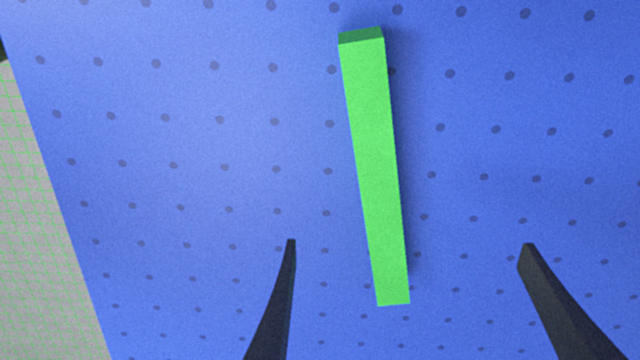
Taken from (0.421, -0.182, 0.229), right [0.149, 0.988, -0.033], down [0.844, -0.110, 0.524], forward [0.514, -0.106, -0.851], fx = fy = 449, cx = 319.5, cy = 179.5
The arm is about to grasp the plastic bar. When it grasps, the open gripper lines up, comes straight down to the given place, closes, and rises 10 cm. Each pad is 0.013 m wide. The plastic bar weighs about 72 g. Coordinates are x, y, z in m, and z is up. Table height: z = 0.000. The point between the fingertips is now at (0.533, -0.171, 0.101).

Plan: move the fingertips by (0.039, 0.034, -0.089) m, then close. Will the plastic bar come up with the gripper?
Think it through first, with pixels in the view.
Open fingertips: (378, 195) and (522, 197)
Their height above the table: 0.012 m
Way in: a finger hits the plastic bar at (375, 213).
Answer: No.
